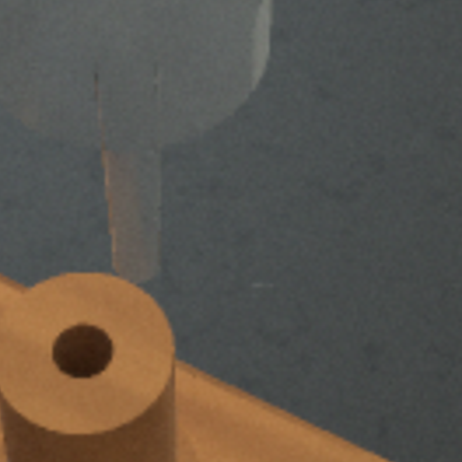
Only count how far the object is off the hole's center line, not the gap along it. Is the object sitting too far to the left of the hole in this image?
No
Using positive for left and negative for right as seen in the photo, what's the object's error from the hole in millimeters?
-4.4 mm
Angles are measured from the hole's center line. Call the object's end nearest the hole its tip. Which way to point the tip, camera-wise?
Away from the camera.
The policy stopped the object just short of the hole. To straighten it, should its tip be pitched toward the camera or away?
Its tip should be pitched away from the camera.
